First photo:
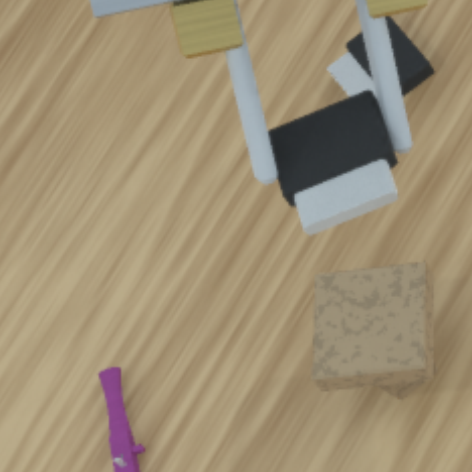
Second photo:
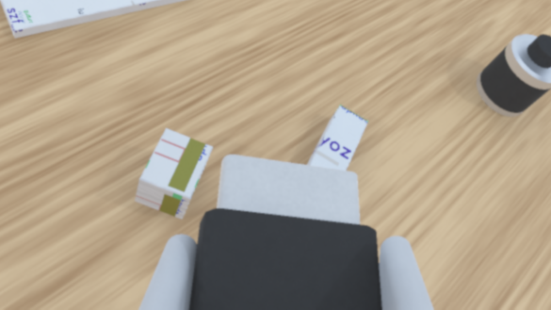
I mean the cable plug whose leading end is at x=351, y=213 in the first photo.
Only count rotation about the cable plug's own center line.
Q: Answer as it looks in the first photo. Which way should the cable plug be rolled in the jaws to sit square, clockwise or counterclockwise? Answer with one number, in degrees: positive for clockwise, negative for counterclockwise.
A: 16.5
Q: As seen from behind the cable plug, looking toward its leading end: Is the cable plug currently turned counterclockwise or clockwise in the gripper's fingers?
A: Clockwise
